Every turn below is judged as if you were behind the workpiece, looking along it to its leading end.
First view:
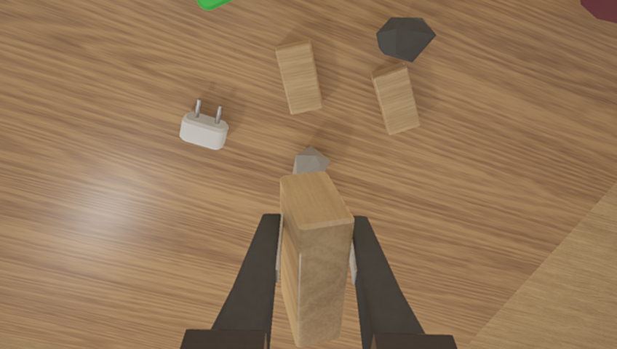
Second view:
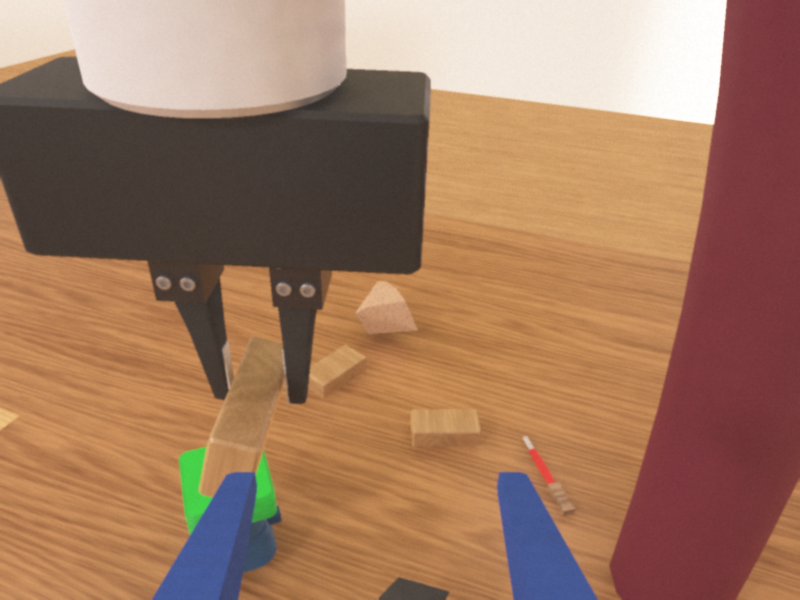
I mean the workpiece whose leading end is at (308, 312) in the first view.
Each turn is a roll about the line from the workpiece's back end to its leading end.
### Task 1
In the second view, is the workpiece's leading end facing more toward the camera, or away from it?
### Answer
toward
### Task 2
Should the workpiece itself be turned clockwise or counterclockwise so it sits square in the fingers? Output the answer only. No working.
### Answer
clockwise
